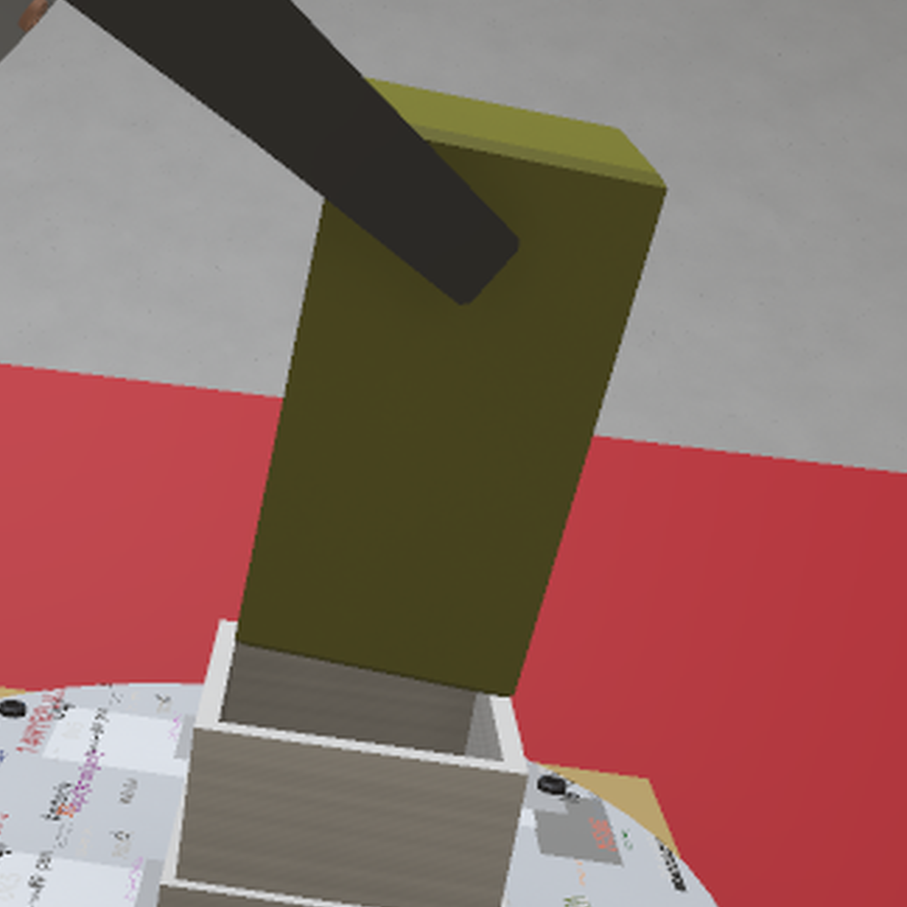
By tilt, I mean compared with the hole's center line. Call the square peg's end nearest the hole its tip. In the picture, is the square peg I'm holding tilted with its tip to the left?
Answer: Yes
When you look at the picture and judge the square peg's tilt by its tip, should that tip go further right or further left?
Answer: The tip should go further right.
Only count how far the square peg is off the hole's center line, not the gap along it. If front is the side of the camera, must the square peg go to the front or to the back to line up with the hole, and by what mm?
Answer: To the back, 4.1 mm.
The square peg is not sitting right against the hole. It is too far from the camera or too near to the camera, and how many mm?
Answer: Too near to the camera, by 4.1 mm.
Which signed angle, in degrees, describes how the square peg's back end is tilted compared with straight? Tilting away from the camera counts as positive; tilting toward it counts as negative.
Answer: -6°
